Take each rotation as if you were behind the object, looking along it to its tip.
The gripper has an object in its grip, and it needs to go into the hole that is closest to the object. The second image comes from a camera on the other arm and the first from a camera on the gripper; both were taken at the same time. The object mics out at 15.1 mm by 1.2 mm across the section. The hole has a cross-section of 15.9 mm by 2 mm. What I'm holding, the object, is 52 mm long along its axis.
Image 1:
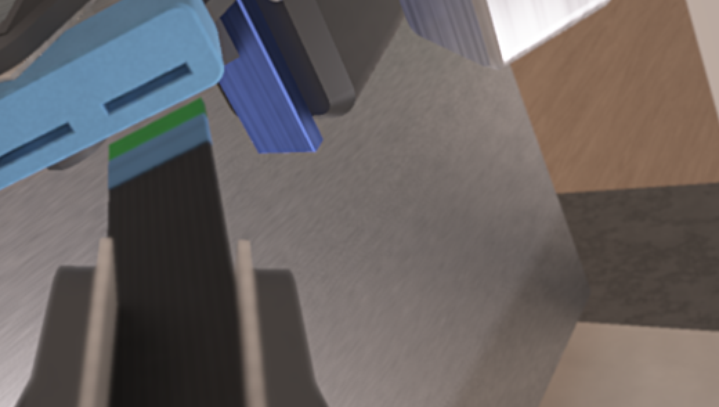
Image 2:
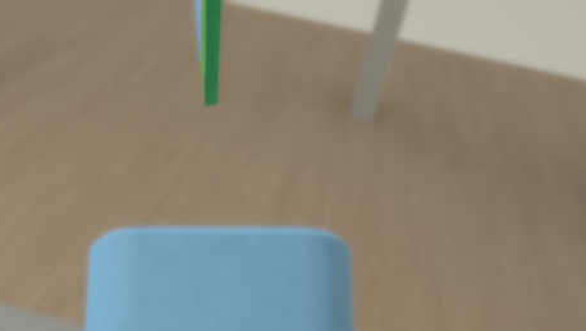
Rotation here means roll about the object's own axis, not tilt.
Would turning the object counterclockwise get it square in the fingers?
no

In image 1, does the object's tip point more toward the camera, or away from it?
away
